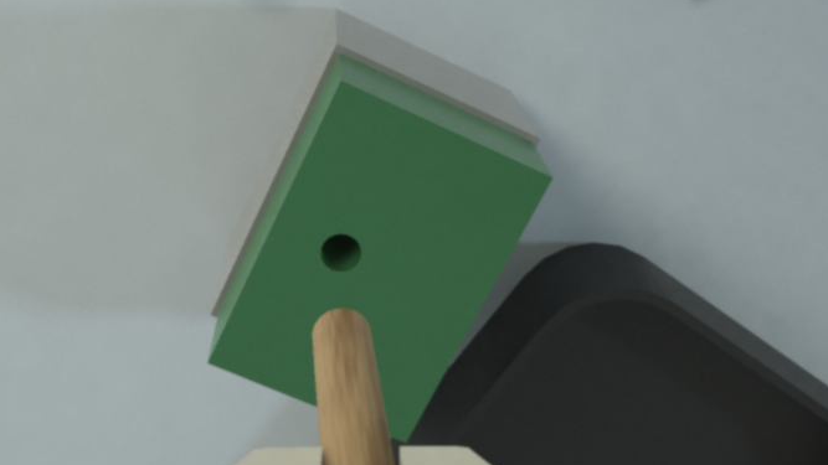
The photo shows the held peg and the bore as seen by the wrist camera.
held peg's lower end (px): (341, 335)
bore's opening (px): (341, 252)
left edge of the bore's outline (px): (320, 253)
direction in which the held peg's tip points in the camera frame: [-0.07, -0.37, 0.93]
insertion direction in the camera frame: [-0.03, -0.37, 0.93]
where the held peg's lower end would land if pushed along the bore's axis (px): (338, 151)

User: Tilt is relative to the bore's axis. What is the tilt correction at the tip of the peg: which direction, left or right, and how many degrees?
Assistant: Right, 3°

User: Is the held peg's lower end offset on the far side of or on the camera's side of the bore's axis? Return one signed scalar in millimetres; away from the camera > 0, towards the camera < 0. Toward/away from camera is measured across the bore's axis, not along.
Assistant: -19

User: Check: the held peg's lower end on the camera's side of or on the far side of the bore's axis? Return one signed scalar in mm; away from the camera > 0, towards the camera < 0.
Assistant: -19
